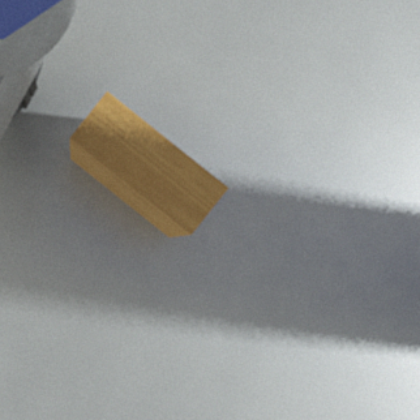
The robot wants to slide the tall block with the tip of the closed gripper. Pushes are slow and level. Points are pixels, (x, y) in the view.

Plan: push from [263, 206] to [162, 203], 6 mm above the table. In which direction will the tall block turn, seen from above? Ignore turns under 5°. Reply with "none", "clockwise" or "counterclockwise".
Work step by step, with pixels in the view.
In the view, it goes mostly left.
The center of mass is at [141, 171]. Projected to the push's height, it's at [135, 178].
The push's line passes below the center of mass.
Pushing left, below the center of mass, turns it clockwise.
Answer: clockwise
